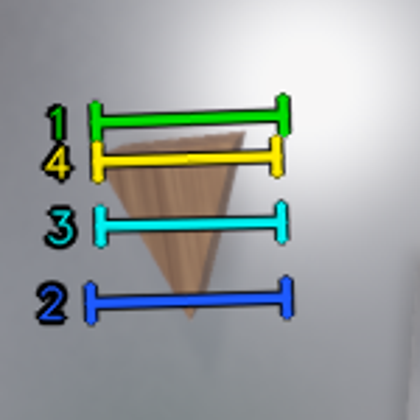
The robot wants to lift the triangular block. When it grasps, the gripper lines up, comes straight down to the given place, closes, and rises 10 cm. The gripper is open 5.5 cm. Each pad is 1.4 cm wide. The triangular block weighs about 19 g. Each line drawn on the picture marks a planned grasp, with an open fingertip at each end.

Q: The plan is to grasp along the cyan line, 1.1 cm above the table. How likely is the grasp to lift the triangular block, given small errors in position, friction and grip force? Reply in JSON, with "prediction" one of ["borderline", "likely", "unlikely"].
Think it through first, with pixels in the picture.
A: Open fingertips: [100, 226] and [281, 222]
Way in: clear.
The fingers overlap it by 2.4 cm from their tips.
Width at the pads: 2.5 cm
Once gripped, the pads press on it about 20° from head-on.
Weight: about 19 g
Center of mass: [183, 198], 0.9 cm horizontally from the middle of where it's gripped
The pads can hold that.
Answer: {"prediction": "likely"}
